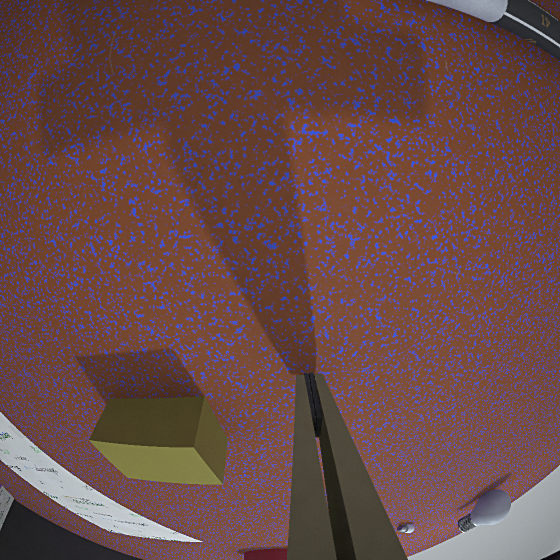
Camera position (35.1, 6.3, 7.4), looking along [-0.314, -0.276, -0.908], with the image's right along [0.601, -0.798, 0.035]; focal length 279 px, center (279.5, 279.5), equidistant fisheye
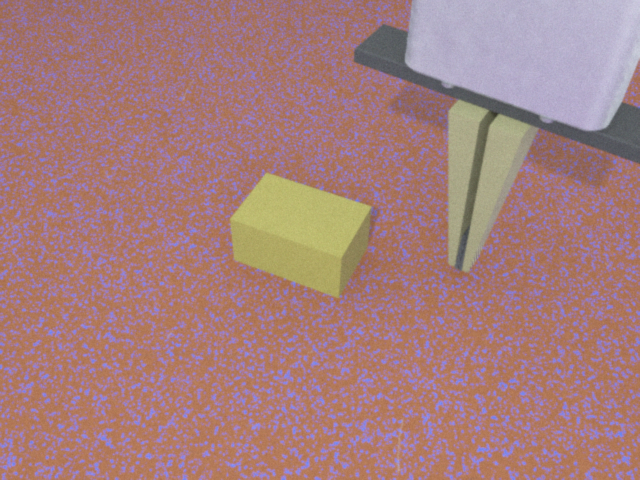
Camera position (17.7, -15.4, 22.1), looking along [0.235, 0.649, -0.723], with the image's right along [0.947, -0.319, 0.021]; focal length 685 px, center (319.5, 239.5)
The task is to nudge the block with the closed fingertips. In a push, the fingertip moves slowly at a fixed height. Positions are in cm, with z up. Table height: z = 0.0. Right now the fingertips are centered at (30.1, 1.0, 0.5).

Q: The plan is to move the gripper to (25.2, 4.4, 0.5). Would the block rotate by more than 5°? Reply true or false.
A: true

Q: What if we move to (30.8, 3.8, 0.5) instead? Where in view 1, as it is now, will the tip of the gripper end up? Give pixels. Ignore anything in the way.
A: (253, 332)
